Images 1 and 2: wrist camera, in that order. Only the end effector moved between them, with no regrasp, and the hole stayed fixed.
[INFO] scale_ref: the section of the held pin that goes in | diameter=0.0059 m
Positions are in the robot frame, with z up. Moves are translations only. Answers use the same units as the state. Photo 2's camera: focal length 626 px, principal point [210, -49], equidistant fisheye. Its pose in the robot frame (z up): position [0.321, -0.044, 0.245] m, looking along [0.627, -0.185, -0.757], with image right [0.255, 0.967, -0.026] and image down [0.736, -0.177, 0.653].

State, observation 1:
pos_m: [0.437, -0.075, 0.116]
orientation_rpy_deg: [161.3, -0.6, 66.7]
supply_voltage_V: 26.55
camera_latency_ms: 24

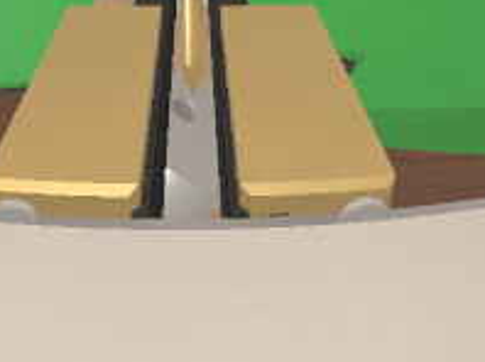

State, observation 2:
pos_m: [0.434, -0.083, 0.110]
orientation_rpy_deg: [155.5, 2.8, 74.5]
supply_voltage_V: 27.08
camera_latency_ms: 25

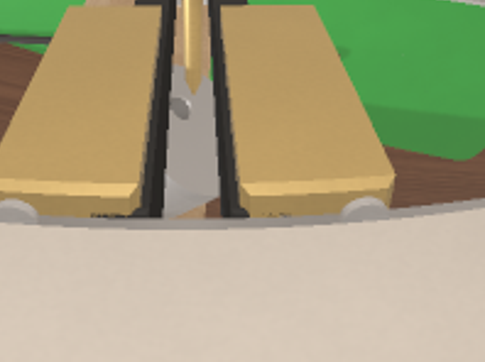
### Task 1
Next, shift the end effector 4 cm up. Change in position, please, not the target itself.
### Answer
[0.000, 0.000, 0.040]
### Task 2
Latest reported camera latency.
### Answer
25 ms
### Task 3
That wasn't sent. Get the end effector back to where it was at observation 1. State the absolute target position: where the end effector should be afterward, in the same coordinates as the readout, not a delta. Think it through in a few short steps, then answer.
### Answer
Now at [0.434, -0.083, 0.110]
Move by [0.003, 0.008, 0.006]
x: 0.434 + 0.003 = 0.437
y: -0.083 + 0.008 = -0.075
z: 0.110 + 0.006 = 0.116
Final answer: [0.437, -0.075, 0.116]
